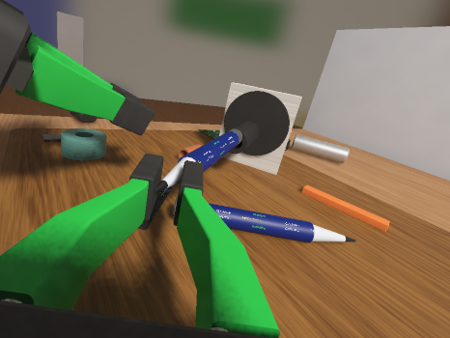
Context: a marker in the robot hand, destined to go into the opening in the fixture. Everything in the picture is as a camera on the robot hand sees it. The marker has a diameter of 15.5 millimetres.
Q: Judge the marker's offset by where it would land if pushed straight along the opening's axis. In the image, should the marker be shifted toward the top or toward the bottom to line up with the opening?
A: Toward the bottom
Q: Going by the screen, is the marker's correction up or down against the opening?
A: The correction is down on the screen.
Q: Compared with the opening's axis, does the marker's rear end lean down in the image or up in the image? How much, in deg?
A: Down, 1°
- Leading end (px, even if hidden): (235, 136)
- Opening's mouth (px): (234, 141)
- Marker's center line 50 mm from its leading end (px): (218, 147)
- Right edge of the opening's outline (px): (242, 142)
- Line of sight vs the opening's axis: 19°
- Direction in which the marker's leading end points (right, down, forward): [0.40, -0.25, 0.88]
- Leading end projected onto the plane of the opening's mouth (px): (235, 136)
